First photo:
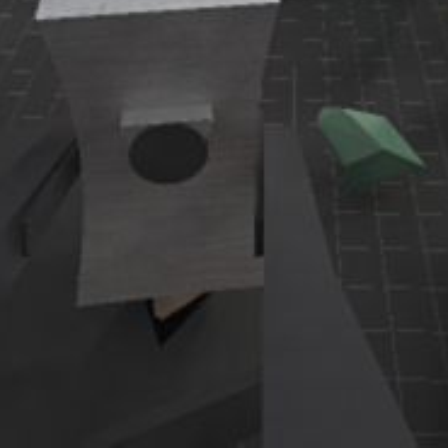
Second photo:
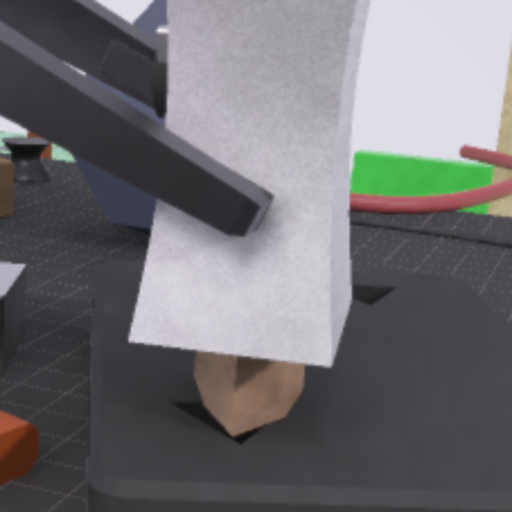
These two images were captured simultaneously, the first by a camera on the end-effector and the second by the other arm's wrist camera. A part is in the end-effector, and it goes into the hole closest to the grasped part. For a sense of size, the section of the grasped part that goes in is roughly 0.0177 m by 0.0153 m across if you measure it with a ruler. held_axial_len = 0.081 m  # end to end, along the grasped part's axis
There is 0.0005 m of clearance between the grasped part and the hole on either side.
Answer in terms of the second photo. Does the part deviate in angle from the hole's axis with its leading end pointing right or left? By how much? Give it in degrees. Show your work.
Leading end at [240, 419]
50 mm back along its center line: [267, 100]
If it were straight, that would be at [267, 100]
The difference has a component of 0.2 px right
At about 6.86 px/mm, that's 0.2 / 6.86 = 0.0 mm
Its tail end leans asin(0.0 / 50) = 0° that way
Answer: 0°
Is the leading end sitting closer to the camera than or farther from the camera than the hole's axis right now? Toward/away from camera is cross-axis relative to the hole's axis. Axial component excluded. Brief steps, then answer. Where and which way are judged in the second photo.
The second photo: leading end at [240, 419], hole at [232, 415]
The first photo: leading end at [180, 288], hole at [173, 296]
Let g be the gap along the axis, d the offset away from the second photo's camera, and s the offset to the right in the second photo
s ≈ 1.3 mm
In the second photo it looks -0.4 mm out along the axis: 0.93 g + 0.36 d = -0.4
In the first photo it looks 1.5 mm across the axis (right is positive): -1.0 d - 0.09 s = 1.5
Solving: g = 0.2 mm, d = -1.6 mm
Answer: Closer
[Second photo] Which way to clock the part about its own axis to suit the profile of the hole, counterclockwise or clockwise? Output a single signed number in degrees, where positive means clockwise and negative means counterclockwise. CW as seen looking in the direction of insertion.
-16
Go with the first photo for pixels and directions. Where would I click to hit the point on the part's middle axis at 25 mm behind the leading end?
[174, 202]
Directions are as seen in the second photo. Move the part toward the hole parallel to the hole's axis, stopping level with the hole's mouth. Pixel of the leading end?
[240, 420]
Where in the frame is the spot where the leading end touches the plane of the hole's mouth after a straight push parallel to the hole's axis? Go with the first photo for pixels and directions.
[180, 289]
